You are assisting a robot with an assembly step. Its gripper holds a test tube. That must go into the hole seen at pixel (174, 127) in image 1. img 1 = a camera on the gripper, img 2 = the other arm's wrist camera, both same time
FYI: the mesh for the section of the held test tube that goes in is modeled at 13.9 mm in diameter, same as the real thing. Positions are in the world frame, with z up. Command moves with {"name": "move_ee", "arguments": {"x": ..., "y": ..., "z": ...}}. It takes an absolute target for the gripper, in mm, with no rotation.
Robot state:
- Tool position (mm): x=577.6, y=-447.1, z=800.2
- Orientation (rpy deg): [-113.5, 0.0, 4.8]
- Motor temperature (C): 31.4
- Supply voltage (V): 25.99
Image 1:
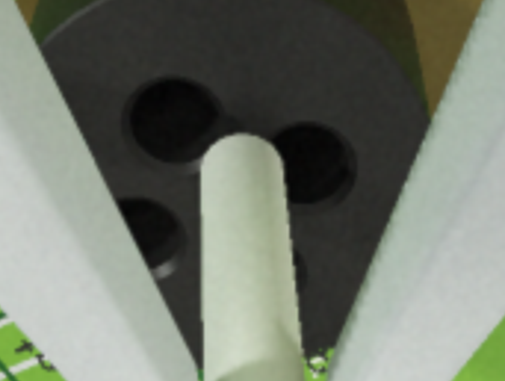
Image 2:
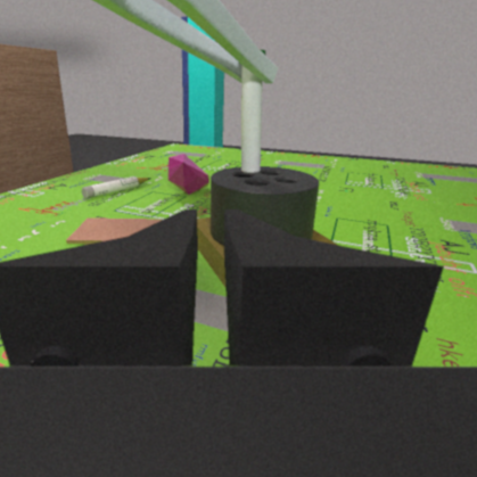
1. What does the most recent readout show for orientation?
[-113.5, 0.0, 4.8]
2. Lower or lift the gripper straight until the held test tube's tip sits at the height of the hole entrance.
{"name": "move_ee", "arguments": {"x": 577.6, "y": -447.1, "z": 795.0}}
